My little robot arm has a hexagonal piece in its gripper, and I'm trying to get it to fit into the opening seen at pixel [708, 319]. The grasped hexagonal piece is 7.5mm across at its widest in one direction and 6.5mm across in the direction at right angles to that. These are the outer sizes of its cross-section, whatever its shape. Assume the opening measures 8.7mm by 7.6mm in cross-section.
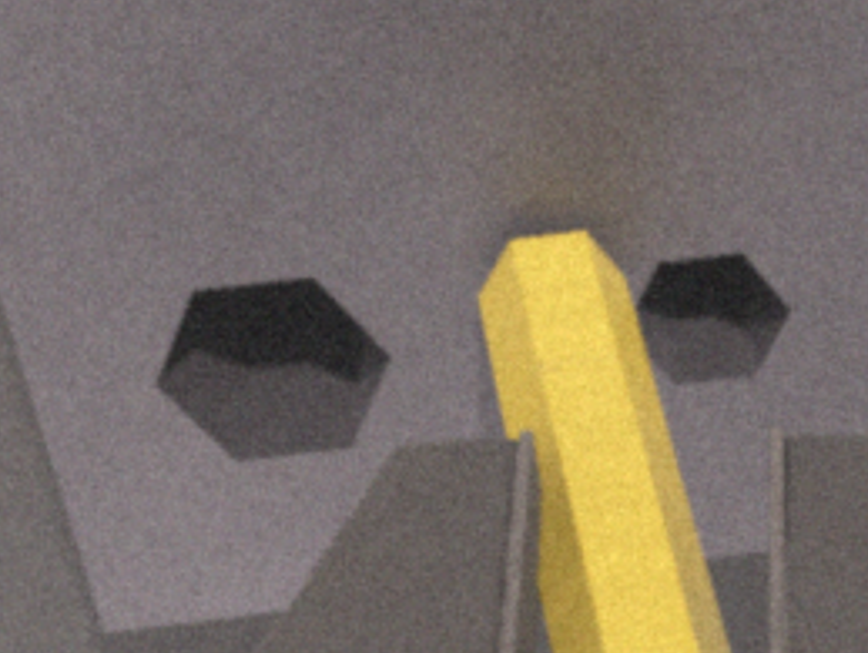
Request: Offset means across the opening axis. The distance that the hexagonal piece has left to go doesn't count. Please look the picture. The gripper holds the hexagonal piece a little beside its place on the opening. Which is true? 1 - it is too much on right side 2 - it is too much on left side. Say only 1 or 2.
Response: 2
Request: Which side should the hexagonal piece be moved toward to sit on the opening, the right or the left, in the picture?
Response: right
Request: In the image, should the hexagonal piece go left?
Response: No
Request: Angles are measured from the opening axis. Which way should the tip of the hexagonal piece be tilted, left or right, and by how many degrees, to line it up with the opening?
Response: Right, 7 degrees
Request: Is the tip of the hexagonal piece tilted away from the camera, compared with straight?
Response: No
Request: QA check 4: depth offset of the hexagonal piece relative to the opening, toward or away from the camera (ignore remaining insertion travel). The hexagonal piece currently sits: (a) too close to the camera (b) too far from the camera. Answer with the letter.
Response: a
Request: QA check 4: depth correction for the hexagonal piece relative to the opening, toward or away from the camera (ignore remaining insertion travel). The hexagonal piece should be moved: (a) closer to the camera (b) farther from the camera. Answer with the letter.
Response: b
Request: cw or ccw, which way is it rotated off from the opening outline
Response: cw
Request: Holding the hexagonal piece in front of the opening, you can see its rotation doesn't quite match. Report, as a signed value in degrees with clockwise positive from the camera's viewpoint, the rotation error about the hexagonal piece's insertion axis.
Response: +4 degrees
